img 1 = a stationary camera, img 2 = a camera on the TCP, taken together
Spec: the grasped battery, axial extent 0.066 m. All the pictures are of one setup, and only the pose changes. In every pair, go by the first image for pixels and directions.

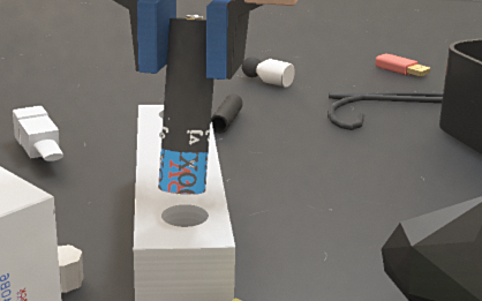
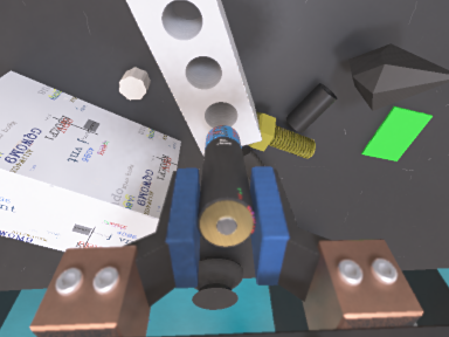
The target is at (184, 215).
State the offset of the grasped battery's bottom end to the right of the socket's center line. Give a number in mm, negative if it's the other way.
-1.2
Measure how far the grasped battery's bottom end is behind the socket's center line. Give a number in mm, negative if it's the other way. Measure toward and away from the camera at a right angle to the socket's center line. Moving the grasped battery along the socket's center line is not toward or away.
-6.2
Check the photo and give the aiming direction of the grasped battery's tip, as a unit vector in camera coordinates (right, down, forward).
[-0.07, 0.99, 0.12]

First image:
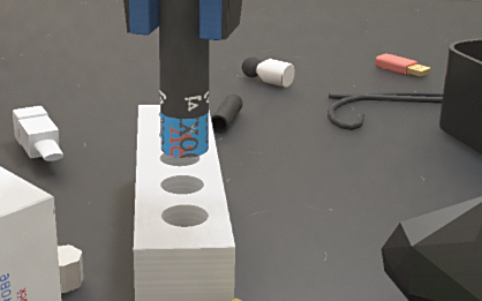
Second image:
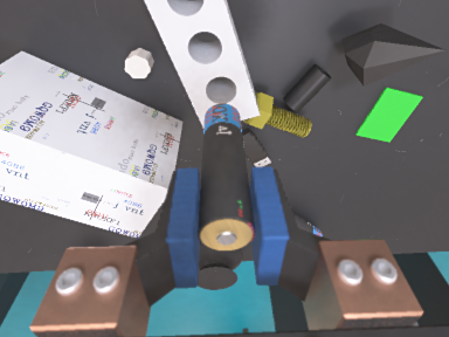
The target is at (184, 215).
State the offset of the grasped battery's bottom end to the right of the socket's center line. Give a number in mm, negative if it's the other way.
0.0
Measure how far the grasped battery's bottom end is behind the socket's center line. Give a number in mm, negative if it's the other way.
0.0
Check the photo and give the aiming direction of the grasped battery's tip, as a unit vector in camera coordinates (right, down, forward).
[0.01, 0.92, 0.39]

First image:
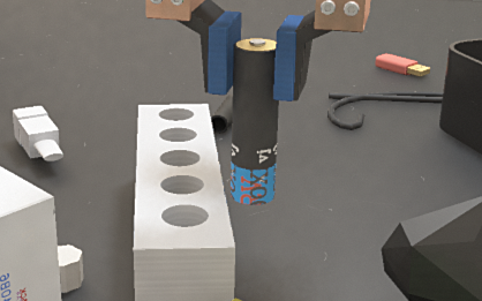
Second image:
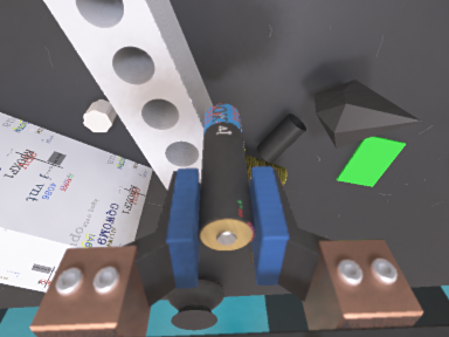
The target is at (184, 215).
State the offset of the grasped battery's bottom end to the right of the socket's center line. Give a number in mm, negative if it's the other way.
27.3
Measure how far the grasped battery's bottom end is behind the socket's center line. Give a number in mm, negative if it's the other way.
18.4
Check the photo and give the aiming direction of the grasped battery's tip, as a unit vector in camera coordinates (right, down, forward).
[0.01, 0.92, 0.39]

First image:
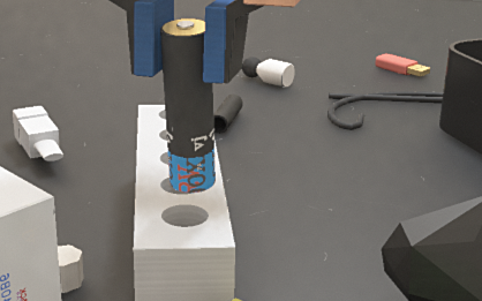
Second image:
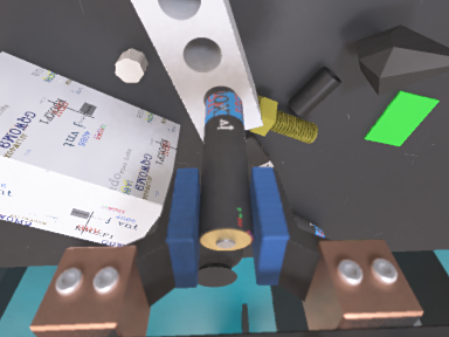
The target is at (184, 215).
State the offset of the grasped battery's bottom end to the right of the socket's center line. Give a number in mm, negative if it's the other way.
3.1
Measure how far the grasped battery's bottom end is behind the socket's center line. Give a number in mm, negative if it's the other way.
5.3
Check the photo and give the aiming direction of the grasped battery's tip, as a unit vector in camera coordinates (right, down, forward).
[0.05, 0.88, 0.48]

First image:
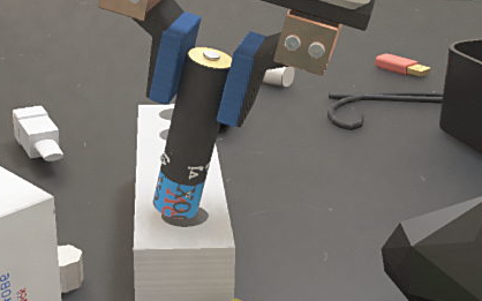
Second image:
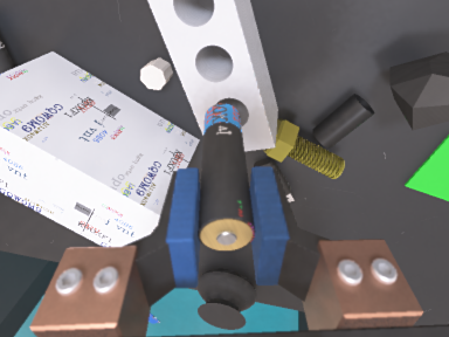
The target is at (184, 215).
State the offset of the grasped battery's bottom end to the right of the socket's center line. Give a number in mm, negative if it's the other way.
-3.8
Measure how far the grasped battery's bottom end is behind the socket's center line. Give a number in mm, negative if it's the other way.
0.5
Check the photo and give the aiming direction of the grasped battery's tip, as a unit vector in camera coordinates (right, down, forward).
[-0.19, 0.85, 0.48]
